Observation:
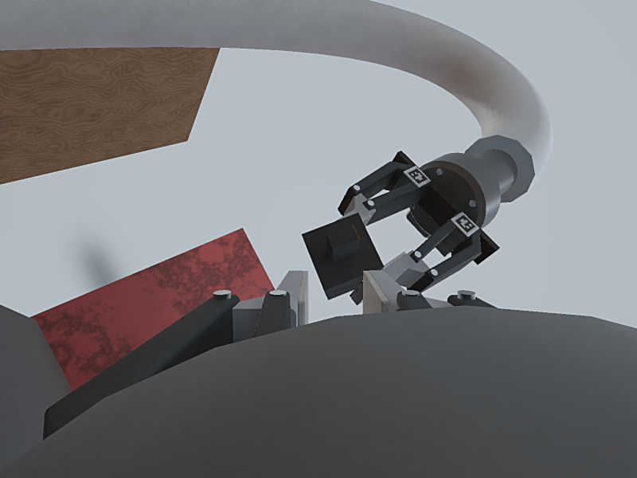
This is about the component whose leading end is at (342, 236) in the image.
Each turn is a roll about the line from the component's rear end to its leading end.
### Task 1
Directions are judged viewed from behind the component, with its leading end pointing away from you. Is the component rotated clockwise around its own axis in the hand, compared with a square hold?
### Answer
no
